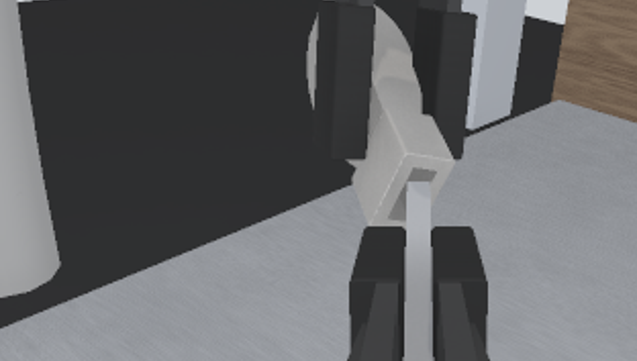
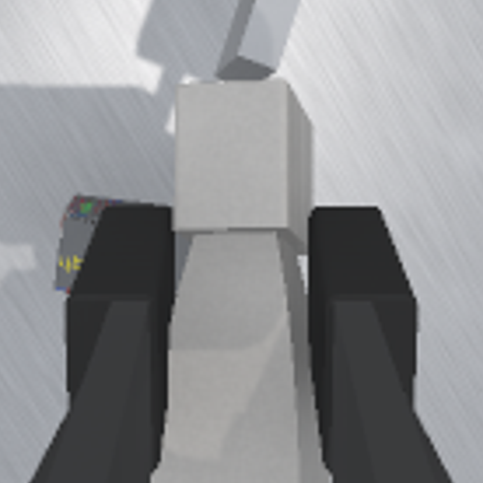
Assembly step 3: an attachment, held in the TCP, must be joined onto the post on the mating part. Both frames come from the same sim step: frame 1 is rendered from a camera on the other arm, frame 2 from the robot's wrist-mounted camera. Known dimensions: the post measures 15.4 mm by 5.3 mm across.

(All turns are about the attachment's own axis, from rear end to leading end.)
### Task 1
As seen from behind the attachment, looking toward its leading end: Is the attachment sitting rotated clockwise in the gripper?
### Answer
no
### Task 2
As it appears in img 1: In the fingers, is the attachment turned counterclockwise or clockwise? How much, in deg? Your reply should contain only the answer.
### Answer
10.7° clockwise
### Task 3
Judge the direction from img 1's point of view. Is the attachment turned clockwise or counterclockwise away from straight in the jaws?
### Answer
clockwise
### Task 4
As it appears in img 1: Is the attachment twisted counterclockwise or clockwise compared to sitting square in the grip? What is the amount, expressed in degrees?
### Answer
10.7° clockwise
